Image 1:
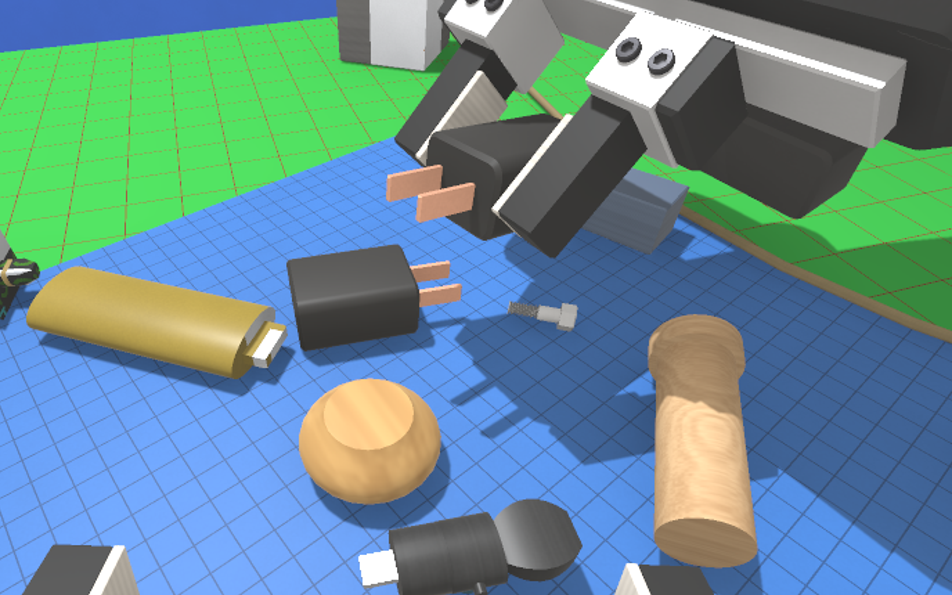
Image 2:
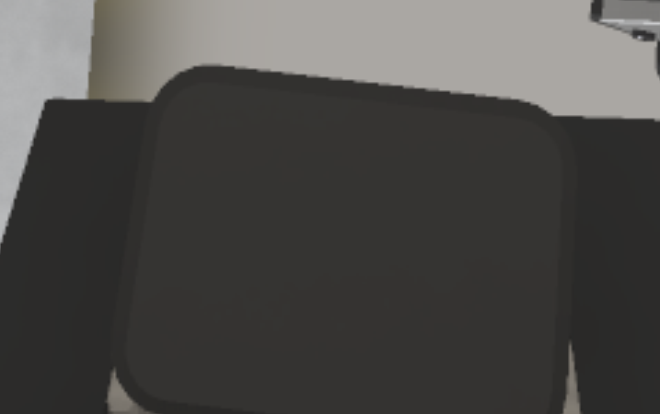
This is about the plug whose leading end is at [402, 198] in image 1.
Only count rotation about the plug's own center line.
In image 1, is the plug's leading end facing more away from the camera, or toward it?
Toward
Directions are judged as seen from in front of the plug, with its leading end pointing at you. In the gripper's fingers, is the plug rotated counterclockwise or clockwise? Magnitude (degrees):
Counterclockwise, 4 degrees
